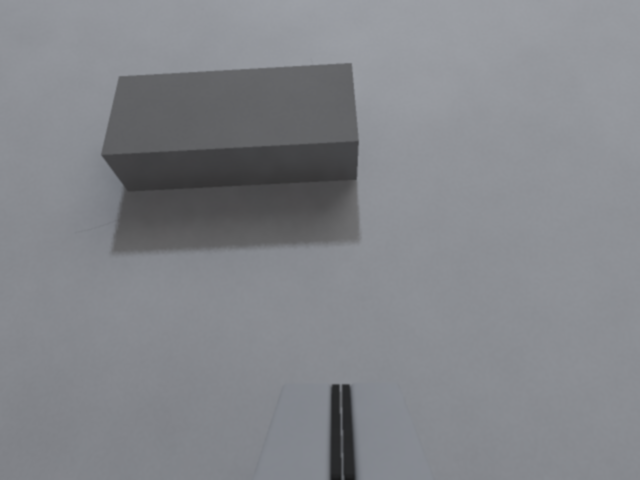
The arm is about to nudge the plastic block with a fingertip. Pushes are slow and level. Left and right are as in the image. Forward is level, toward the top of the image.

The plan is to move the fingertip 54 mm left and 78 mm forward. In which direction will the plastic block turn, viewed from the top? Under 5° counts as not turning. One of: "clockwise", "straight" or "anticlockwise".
clockwise

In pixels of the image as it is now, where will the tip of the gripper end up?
(127, 116)

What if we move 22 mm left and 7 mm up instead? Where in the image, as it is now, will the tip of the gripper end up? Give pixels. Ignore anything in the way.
(209, 434)
